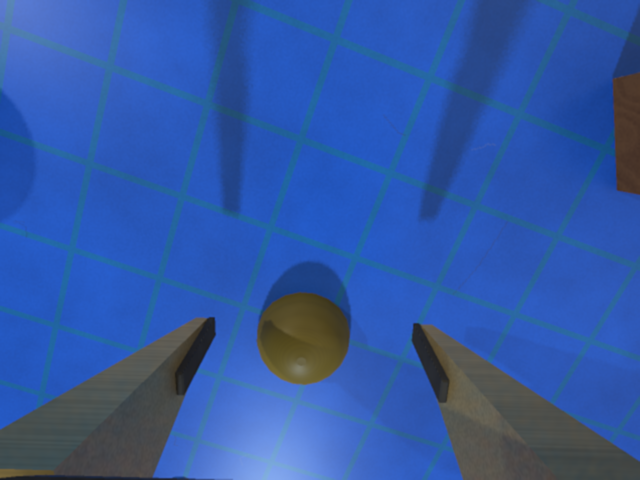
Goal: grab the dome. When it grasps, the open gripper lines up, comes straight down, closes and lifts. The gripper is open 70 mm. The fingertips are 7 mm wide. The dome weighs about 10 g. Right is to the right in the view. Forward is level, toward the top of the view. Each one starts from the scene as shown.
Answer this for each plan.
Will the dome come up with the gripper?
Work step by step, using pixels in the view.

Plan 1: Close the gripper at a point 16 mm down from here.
Open fingertips: (226, 306) and (402, 311)
Their height above the table: 11 mm
Way in: clear.
The fingers overlap it by 3 mm from their tips.
They only catch its edge, so the first finger pushes it aside.
Answer: No.

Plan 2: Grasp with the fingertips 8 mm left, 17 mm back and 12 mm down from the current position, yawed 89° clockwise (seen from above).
Open fingertips: (294, 427) and (295, 271)
Their height above the table: 16 mm
Way in: clear.
The fingers overlap it by 4 mm from their tips.
They meet a corner or a slope.
That's too steep for friction to hold.
Answer: No.
